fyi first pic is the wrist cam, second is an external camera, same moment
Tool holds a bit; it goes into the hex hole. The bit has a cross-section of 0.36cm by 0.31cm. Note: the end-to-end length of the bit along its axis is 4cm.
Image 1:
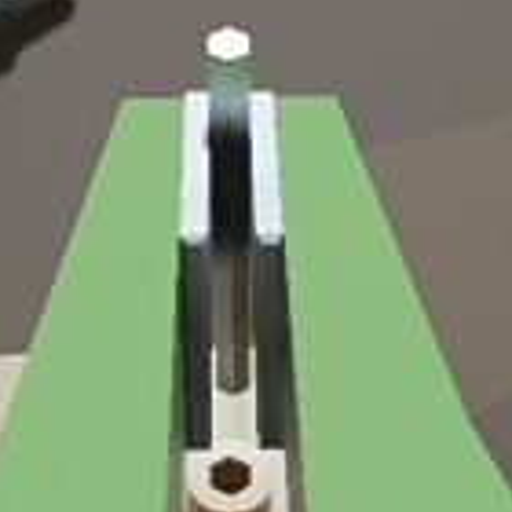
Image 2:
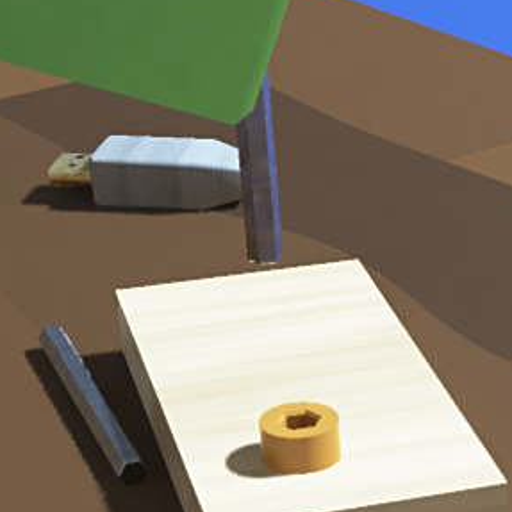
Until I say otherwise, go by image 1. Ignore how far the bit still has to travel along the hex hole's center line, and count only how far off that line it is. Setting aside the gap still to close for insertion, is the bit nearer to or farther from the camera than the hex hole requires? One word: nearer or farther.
nearer
